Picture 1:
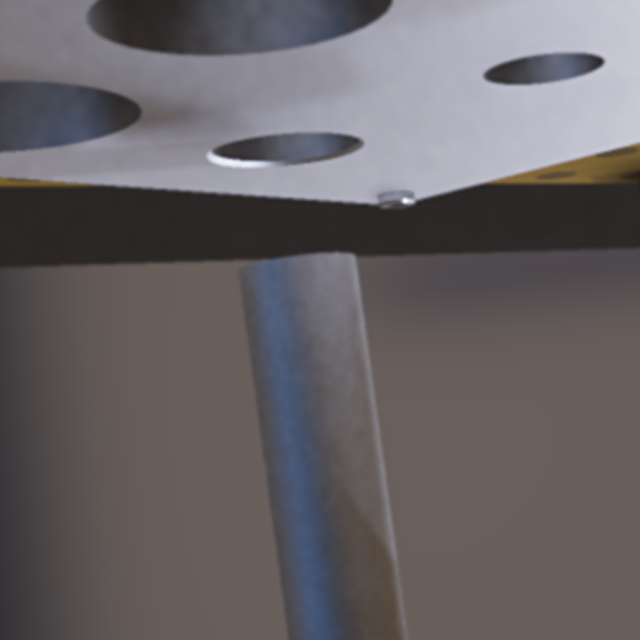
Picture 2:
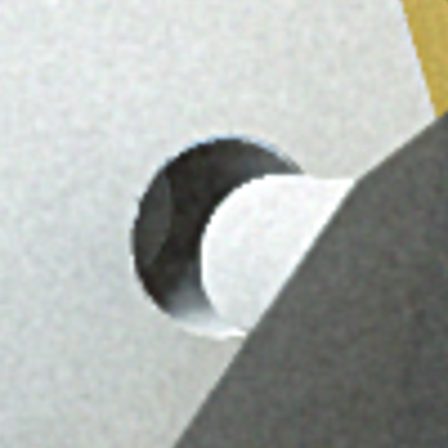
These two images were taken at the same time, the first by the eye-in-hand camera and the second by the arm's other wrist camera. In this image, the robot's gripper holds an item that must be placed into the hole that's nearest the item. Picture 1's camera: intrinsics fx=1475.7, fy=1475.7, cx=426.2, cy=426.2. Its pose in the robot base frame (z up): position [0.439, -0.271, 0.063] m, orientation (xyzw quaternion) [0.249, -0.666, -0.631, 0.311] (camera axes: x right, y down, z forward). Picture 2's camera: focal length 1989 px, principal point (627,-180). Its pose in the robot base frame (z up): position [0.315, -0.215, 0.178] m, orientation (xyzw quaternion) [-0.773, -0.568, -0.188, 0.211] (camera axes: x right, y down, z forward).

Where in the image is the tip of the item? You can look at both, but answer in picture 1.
(296,263)

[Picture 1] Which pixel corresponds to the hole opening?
(286,150)

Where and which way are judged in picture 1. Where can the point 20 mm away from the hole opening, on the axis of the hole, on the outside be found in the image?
(306,359)

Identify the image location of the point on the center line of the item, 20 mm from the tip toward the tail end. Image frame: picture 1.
(325,473)

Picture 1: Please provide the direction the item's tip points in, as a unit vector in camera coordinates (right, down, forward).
[-0.14, -0.99, 0.01]

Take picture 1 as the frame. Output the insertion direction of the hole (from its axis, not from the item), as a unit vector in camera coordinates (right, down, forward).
[-0.10, -0.99, 0.01]

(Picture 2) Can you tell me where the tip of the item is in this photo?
(277,256)

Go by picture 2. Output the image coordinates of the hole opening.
(226,234)

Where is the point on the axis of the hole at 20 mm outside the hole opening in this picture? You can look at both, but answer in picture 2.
(335,253)

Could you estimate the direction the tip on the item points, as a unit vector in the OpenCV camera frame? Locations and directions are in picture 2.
[-0.50, 0.13, 0.85]

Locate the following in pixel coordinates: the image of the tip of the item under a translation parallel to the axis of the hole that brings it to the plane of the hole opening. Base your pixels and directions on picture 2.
(221,246)

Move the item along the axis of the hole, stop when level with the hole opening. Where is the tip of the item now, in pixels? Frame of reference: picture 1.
(285,148)

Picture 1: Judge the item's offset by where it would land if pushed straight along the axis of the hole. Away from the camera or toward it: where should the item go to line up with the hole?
Away from it

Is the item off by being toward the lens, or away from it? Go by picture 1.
Toward the lens, 0.9 mm.

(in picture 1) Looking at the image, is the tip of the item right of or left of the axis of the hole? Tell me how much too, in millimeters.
0.0 mm

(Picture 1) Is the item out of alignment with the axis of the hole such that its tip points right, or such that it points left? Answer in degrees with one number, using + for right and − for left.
-2

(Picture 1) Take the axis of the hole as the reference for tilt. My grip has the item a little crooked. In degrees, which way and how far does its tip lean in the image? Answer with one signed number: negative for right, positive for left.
2°

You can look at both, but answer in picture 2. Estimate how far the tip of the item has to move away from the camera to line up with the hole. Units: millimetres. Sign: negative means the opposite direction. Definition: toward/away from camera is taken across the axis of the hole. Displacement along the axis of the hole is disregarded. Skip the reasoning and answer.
0.2
